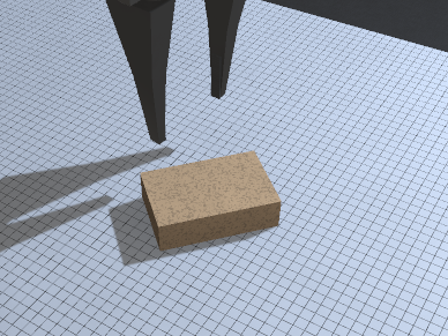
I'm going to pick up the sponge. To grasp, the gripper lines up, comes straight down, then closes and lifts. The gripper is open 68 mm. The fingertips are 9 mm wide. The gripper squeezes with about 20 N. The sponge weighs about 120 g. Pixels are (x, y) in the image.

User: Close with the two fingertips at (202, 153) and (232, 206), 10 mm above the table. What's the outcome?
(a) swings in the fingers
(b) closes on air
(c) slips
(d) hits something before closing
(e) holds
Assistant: d
